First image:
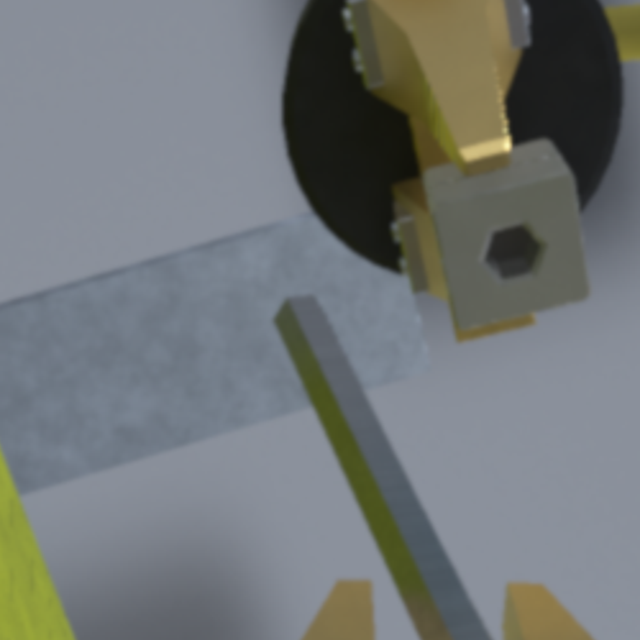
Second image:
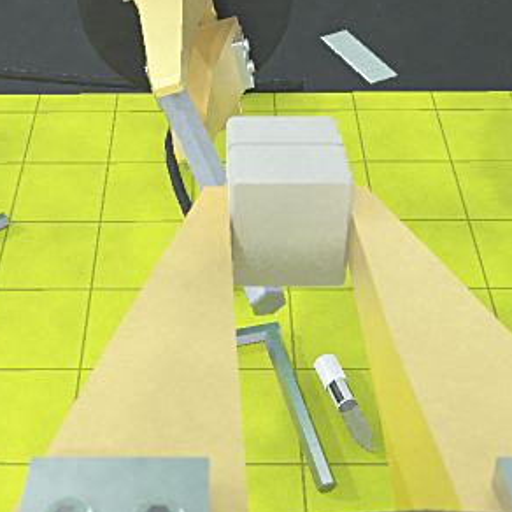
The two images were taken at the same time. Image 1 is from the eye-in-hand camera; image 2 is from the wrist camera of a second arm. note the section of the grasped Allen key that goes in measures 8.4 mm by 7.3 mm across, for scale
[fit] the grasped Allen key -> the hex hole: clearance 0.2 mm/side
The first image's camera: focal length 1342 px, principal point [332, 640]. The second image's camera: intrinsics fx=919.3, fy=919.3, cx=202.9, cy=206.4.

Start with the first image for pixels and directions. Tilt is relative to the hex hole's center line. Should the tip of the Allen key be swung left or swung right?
It should be swung right.
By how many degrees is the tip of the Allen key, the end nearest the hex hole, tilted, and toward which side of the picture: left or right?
13° to the left
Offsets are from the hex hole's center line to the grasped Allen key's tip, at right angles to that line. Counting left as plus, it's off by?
34 mm
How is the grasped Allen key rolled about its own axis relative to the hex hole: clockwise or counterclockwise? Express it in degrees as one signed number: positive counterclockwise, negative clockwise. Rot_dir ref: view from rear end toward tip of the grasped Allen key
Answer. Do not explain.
-15
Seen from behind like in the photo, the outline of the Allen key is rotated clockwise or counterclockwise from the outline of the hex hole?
clockwise
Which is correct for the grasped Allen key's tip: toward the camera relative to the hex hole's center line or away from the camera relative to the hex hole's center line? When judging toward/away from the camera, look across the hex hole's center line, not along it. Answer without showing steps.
away
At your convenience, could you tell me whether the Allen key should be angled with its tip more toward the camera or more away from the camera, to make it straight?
Away
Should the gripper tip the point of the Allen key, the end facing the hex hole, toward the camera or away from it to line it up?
Away from it
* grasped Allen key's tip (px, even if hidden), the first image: [298, 315]
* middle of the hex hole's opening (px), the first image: [513, 253]
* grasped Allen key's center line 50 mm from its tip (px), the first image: [396, 516]
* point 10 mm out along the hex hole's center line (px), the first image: [520, 272]
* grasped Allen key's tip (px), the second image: [269, 304]
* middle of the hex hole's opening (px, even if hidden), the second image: [279, 167]
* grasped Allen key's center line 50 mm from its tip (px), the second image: [202, 157]
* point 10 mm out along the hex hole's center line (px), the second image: [275, 144]
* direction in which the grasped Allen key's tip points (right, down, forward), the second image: [0.28, 0.65, -0.70]
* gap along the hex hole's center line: 3 mm
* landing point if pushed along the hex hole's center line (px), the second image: [270, 312]
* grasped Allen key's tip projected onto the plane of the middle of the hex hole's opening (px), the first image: [299, 309]
